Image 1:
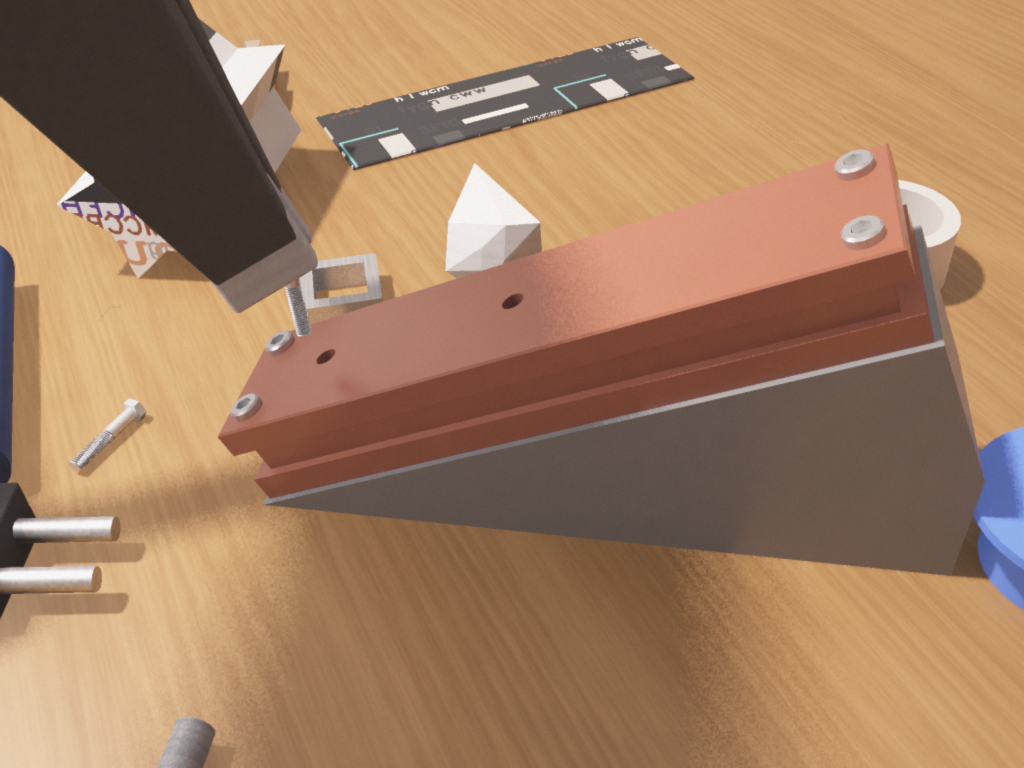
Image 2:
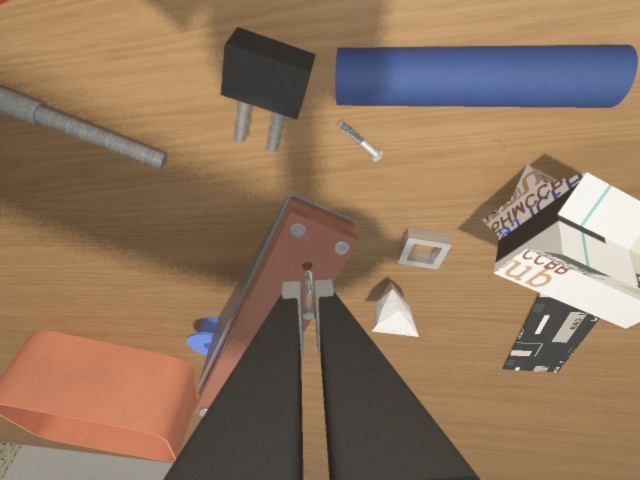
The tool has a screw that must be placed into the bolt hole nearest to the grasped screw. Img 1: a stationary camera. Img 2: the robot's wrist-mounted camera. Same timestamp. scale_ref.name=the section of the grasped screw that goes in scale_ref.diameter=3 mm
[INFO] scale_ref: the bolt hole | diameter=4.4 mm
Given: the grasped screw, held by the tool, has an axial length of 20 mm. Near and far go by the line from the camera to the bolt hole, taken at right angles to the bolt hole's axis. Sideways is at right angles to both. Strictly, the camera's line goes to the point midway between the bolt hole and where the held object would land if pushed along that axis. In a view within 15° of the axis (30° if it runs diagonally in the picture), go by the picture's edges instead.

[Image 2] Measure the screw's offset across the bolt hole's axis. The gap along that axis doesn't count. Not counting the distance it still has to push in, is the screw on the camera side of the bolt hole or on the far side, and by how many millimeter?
On the camera side, 0.8 mm.
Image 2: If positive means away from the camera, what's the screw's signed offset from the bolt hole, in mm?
-0.8 mm
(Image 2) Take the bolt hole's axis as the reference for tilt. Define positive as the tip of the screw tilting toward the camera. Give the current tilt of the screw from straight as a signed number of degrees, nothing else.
21.0
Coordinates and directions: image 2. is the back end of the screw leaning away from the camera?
yes
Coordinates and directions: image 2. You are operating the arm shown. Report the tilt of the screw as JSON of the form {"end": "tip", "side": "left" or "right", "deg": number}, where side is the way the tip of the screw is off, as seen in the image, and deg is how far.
{"end": "tip", "side": "right", "deg": 2.4}
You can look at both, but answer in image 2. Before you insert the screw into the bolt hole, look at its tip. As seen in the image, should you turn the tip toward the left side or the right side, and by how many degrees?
The left side, 2.4 degrees
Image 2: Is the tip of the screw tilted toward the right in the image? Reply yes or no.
yes
